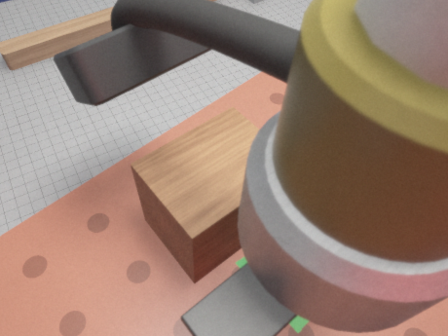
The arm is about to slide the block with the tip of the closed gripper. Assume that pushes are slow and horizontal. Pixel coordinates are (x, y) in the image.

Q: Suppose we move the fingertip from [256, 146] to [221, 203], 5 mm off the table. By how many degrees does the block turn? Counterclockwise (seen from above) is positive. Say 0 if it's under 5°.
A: 0
